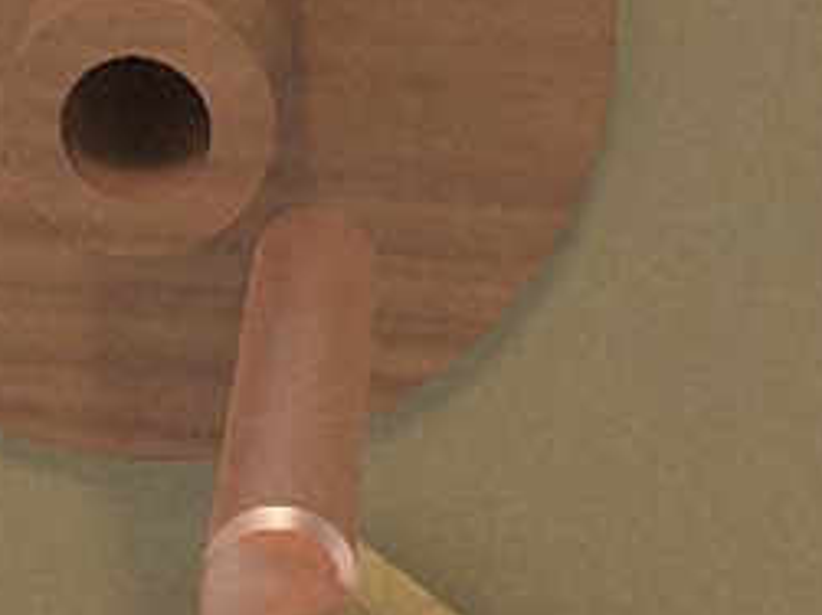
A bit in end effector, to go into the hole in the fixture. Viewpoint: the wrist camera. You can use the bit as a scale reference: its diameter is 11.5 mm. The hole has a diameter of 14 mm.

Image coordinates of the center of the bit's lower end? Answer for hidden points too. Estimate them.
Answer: (315, 259)

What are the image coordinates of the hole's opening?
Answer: (135, 130)

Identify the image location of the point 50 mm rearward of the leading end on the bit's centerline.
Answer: (282, 542)

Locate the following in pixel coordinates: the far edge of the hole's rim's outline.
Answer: (124, 200)

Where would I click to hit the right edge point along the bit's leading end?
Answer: (363, 268)

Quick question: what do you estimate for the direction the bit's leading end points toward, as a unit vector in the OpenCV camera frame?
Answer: [0.11, -0.61, 0.78]

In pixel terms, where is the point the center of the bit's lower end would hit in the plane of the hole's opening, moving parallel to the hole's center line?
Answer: (315, 258)

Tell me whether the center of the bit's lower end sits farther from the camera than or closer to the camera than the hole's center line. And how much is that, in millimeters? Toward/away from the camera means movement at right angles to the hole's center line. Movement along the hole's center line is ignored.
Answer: Farther, 9.0 mm

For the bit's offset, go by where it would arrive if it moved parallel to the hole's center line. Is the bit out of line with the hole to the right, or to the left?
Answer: right

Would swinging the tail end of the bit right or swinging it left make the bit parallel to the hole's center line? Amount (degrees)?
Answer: 0°
